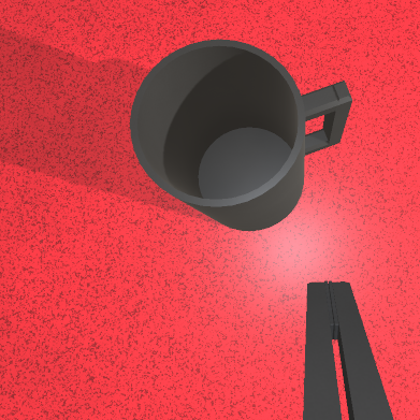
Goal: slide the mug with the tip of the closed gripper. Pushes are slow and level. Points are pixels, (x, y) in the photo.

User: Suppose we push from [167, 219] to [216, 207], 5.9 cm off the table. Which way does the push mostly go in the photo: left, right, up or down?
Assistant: right

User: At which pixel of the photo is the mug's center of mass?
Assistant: [248, 156]

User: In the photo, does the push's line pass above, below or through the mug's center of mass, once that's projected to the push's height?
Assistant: Below it

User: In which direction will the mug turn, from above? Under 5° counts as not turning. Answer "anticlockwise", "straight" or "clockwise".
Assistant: anticlockwise
